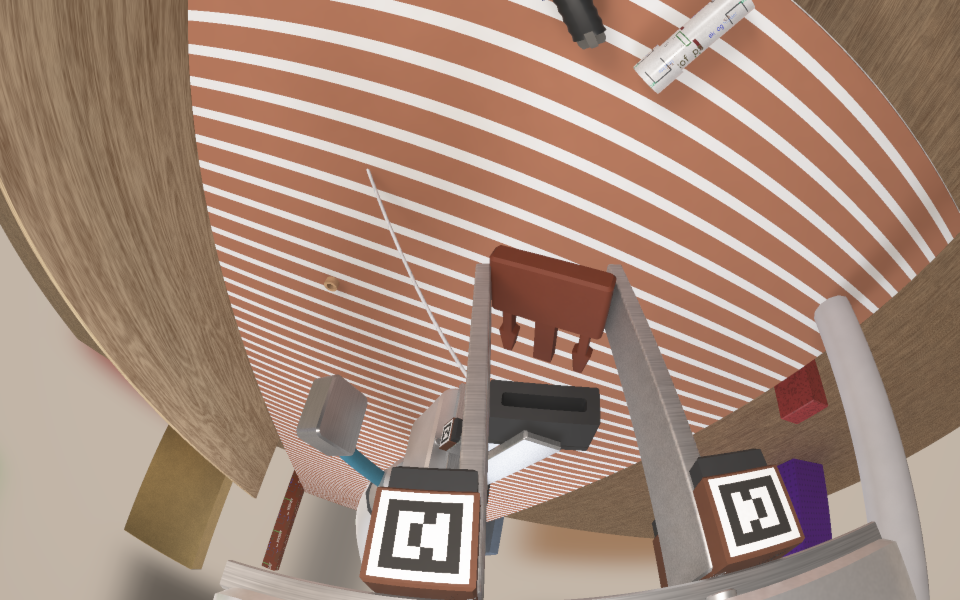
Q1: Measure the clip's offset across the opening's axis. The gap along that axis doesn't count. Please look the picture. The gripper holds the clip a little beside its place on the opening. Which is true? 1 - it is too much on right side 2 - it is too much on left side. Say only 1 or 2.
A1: 2

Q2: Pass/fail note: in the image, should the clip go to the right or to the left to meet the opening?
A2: To the right

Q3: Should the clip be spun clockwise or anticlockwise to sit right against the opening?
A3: anticlockwise

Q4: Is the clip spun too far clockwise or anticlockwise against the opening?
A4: clockwise

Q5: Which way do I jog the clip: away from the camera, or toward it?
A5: toward

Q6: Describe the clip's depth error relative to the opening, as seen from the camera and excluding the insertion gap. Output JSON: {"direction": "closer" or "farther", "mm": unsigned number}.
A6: {"direction": "farther", "mm": 4.5}

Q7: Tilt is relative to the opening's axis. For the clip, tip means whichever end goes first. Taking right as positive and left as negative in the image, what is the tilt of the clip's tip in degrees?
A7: 2°

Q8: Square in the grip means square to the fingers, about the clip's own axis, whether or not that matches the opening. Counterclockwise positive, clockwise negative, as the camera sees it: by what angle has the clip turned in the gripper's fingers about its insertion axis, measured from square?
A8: -24°

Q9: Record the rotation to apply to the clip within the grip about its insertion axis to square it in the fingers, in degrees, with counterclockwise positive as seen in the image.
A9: +24°

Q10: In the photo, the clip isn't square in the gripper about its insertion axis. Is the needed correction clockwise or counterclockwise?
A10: Counterclockwise
